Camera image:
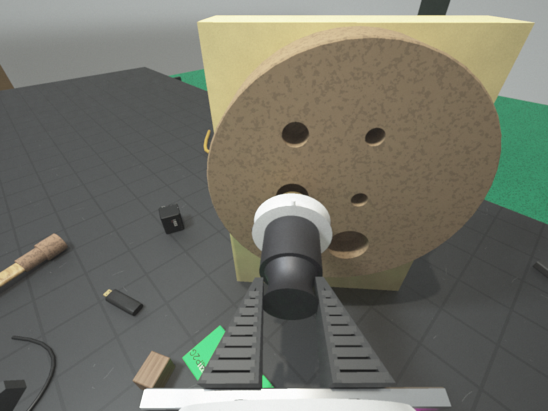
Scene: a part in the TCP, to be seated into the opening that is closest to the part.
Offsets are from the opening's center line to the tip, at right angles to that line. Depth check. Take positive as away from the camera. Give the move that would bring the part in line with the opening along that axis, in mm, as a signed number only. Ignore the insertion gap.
-1.7
